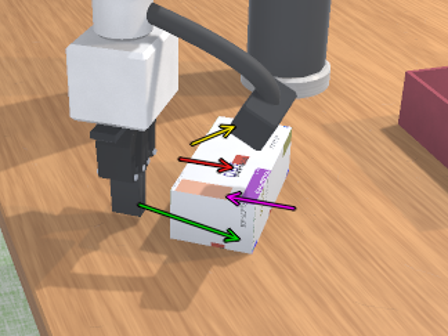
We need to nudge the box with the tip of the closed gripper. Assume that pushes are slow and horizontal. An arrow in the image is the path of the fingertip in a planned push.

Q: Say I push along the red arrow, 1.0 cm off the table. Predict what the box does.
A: It slides, and turns clockwise by about 20° (seen from above).
